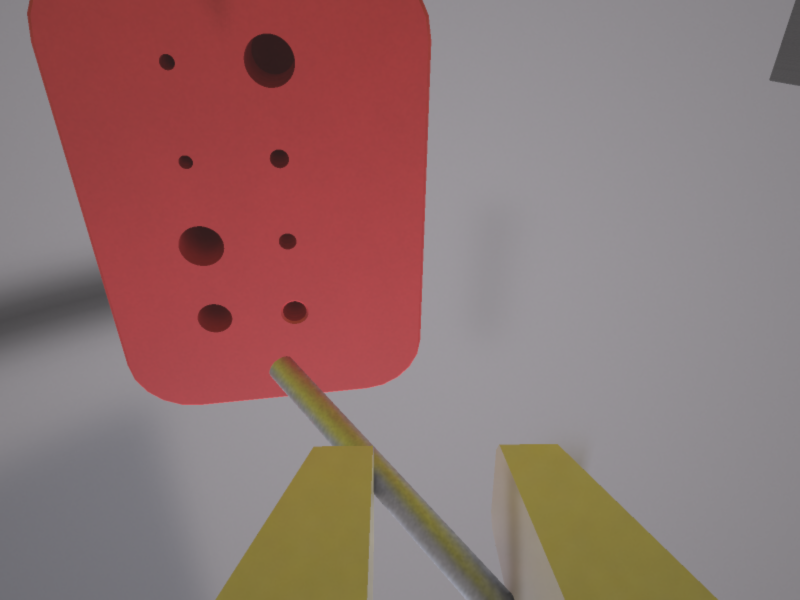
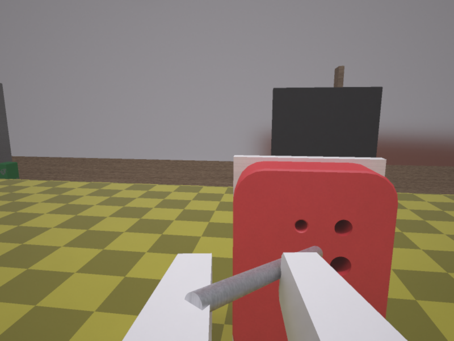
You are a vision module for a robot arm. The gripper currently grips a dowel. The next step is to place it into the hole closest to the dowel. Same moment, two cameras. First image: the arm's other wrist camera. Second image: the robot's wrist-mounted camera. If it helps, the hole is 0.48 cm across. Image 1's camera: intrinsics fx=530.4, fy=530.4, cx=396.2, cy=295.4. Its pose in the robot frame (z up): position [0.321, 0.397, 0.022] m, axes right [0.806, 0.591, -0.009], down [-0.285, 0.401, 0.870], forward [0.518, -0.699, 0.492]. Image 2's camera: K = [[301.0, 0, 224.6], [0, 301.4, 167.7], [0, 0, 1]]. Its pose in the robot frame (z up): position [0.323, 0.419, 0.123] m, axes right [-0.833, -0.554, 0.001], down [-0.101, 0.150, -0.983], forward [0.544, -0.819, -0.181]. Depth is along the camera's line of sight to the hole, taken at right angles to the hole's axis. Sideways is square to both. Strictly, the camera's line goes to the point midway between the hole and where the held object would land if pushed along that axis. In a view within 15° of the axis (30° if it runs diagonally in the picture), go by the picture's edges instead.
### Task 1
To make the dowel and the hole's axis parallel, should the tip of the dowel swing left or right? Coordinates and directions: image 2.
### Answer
left
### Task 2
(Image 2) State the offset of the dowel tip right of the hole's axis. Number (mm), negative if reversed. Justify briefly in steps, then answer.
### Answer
Tip at (315, 253), hole at (301, 226)
Gap along the axis ≈ 20.2 mm
Pushed straight in, it lands at (306, 229)
Its miss has a component of 4.1 px right
Scale that way ≈ 2.59 px/mm
Offset = 4.1 / 2.59 = 1.6 mm
Answer: +1.6
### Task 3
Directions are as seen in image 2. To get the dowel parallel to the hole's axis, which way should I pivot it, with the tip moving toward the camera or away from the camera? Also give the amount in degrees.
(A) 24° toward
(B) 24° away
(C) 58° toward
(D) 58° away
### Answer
A
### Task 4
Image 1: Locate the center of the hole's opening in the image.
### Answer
(294, 312)
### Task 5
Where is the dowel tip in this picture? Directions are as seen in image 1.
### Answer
(281, 367)
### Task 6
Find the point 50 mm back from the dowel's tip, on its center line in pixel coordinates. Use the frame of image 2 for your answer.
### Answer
(216, 295)
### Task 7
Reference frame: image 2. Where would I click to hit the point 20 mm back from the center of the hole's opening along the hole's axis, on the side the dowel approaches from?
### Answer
(309, 248)
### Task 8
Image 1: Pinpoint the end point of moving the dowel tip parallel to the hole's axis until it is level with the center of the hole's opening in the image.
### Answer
(283, 307)
